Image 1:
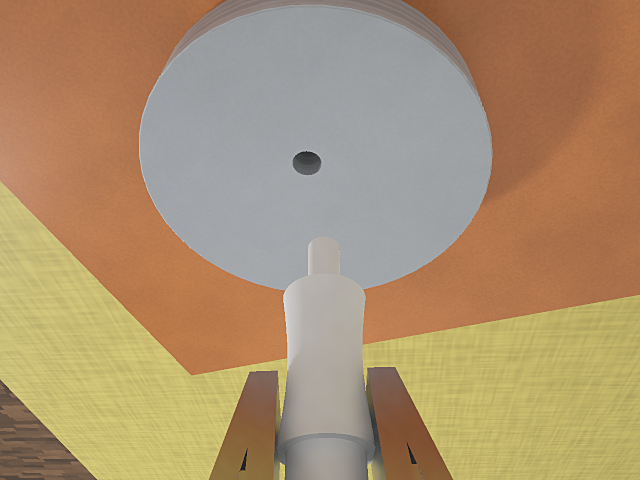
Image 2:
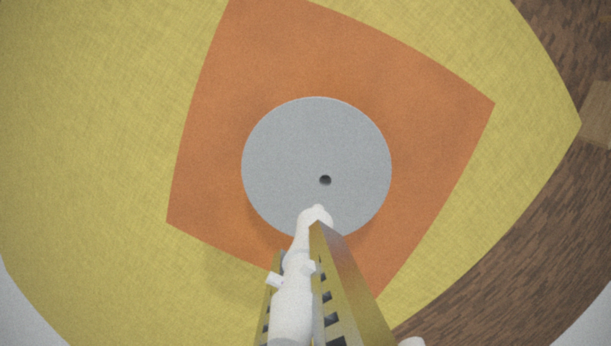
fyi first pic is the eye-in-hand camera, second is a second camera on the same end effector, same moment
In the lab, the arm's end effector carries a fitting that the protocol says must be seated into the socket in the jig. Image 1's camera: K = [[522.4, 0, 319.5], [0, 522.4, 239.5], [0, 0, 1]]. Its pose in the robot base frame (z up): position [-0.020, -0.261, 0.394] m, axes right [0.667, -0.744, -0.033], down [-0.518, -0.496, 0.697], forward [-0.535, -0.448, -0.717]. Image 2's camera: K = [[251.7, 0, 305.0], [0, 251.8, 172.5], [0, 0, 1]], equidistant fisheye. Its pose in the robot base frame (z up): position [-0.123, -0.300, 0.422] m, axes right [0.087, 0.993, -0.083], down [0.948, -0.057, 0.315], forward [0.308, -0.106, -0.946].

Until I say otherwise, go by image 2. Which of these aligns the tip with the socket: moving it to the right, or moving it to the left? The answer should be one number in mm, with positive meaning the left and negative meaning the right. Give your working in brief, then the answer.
Tip at (317, 209), socket at (325, 180)
Gap along the axis ≈ 27.4 mm
Pushed straight in, it lands at (319, 186)
Its miss has a component of 5.1 px to the left
Scale that way ≈ 1.86 px/mm
Offset = 5.1 / 1.86 = 2.7 mm
So: -2.7

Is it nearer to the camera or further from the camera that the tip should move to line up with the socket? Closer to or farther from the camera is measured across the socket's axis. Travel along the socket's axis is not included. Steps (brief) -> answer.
Image 2: tip at (317, 209), socket at (325, 180)
Image 1: tip at (323, 246), socket at (306, 163)
Let g be the gap along the axis, d the offset away from image 2's camera, and s the offset to the right in image 2
s ≈ -2.8 mm
In image 2 it looks 12.8 mm out along the axis: 0.34 g + 0.94 d + 0.03 s = 12.8
In image 1 it looks 15.5 mm out along the axis: 0.59 g - 0.59 d - 0.56 s = 15.5
Solving: g = 27.4 mm, d = 3.8 mm
So: Nearer

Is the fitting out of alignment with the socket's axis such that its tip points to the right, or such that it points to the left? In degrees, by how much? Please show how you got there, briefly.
Tip at (317, 209)
50 mm back along its center line: (300, 291)
If it were straight, that would be at (310, 292)
The difference has a component of 10.3 px to the left
At about 3.73 px/mm, that's 10.3 / 3.73 = 2.8 mm
Its back end leans asin(2.8 / 50) = 3° that way, so its tip points to the right
So: Right, 3 deg

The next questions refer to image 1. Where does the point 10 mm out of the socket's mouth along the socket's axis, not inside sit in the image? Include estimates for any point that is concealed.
(304, 190)

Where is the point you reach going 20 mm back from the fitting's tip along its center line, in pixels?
(324, 335)

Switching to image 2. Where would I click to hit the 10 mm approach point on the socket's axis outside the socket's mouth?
(325, 187)

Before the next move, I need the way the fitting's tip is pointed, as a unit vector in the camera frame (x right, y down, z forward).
[0.14, -0.31, 0.94]

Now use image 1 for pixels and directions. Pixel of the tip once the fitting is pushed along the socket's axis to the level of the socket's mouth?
(327, 162)

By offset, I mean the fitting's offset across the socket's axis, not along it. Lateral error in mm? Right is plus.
4.6 mm

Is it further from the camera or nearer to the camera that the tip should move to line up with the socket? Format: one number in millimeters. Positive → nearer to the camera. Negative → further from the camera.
-0.7

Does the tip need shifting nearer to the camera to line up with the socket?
No
